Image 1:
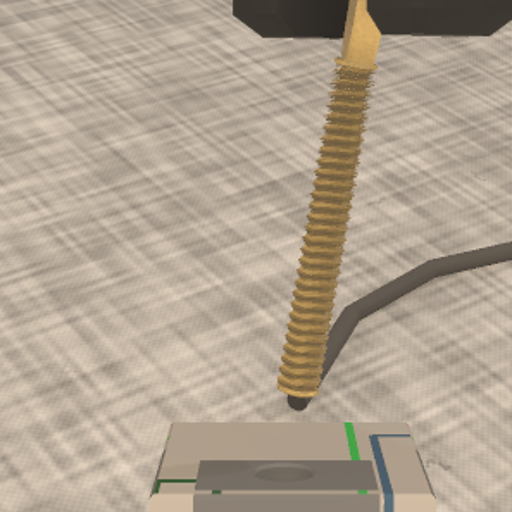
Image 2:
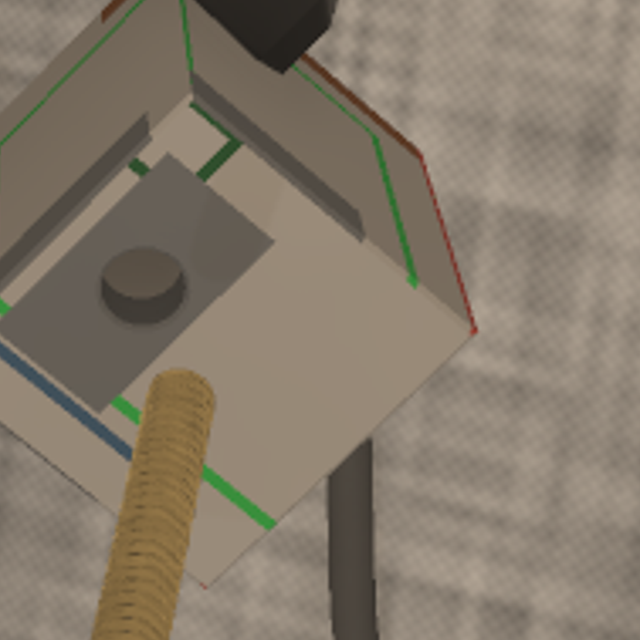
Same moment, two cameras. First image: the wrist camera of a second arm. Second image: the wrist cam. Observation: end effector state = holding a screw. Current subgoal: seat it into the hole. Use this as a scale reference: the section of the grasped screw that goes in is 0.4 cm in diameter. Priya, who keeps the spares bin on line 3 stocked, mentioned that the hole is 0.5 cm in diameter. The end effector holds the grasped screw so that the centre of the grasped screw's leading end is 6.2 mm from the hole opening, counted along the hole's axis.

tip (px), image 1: (297, 390)
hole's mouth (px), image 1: (284, 472)
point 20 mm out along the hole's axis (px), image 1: (284, 242)
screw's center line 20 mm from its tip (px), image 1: (336, 172)
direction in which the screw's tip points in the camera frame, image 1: [-0.17, 0.98, 0.10]
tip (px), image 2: (181, 395)
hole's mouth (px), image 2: (143, 289)
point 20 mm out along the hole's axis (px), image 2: (156, 475)
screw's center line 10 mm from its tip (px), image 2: (158, 503)
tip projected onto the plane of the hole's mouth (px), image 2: (176, 341)
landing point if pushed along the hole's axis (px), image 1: (297, 459)
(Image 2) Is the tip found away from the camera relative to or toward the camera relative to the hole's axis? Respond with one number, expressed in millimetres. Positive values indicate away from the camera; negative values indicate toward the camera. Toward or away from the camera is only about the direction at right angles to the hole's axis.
4
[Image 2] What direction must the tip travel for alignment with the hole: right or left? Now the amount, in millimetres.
2 mm left
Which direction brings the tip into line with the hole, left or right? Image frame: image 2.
left
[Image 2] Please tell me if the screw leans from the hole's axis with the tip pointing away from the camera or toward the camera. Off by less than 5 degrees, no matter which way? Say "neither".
neither
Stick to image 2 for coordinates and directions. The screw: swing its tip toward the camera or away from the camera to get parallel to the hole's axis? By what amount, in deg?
4 degrees away
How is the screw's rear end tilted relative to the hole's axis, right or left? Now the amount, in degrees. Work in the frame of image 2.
10 degrees left
